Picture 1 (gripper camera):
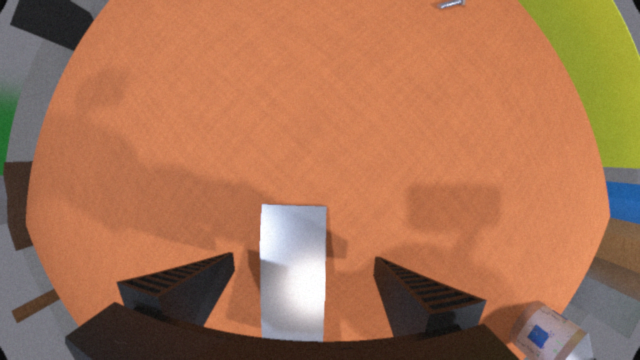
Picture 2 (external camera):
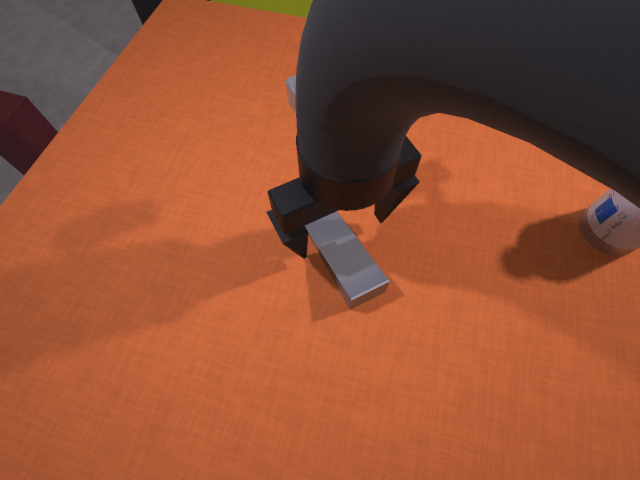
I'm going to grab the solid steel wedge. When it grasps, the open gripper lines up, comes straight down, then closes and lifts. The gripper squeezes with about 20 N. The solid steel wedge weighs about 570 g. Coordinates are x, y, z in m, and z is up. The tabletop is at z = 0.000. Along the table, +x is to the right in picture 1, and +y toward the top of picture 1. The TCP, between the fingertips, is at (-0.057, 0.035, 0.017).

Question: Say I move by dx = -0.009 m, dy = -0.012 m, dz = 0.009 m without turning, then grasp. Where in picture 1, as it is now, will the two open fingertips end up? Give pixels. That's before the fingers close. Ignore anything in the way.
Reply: (218, 283) and (359, 291)

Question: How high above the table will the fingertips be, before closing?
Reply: 0.026 m

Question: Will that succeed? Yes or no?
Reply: No

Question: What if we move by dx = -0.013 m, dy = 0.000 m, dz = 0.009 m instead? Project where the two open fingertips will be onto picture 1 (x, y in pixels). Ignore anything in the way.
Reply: (209, 265) and (354, 274)
